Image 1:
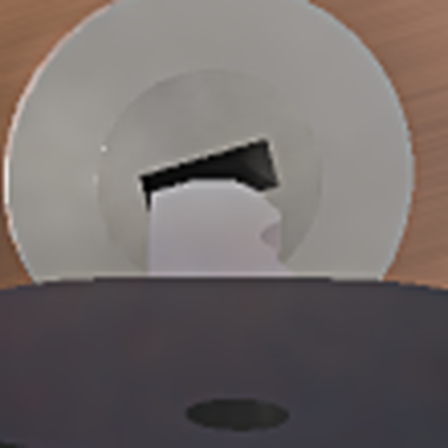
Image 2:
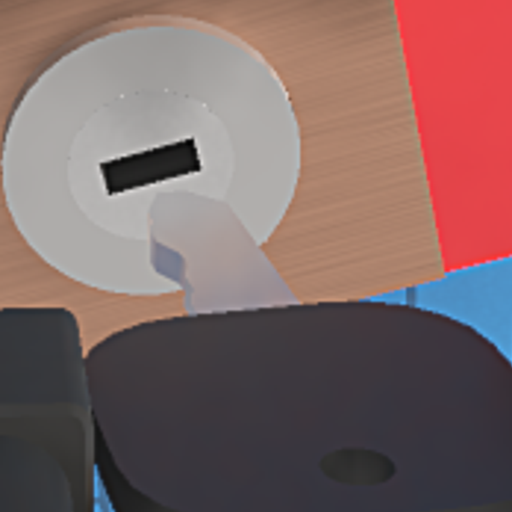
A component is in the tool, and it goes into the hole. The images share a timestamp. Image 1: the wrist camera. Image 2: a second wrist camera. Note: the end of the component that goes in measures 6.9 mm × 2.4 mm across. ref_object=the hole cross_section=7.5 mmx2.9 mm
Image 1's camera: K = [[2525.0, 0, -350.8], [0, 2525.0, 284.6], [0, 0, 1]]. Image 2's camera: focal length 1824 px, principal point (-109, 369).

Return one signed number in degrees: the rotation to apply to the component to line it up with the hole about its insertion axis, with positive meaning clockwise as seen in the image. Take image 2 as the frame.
-15

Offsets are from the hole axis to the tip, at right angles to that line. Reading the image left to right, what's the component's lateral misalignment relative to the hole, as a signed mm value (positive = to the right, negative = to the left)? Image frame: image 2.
+0.9 mm

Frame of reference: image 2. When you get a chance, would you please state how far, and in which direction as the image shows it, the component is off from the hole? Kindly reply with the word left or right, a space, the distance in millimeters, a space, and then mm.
right 0.9 mm

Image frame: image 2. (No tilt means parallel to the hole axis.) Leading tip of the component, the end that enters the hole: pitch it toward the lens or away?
Toward the lens

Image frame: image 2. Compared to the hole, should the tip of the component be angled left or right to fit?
Right.

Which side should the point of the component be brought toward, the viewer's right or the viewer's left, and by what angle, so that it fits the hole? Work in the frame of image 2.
The viewer's right, 9°
